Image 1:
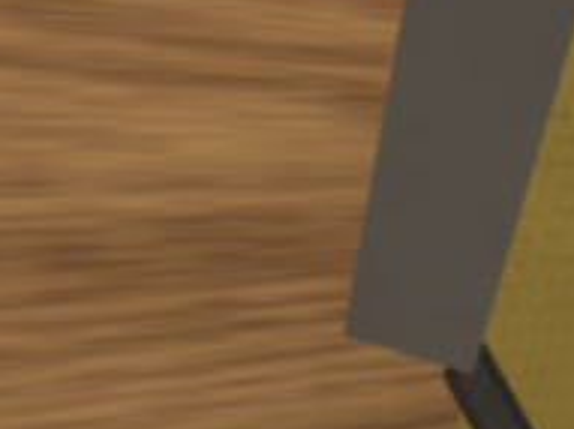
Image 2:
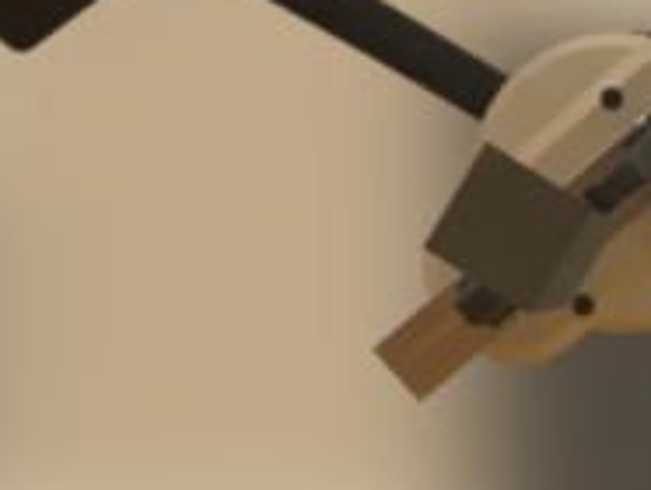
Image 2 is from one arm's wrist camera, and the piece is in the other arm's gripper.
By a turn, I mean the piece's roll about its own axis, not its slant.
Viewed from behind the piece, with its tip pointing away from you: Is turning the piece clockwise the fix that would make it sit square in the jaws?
no
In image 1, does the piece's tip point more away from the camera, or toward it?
away
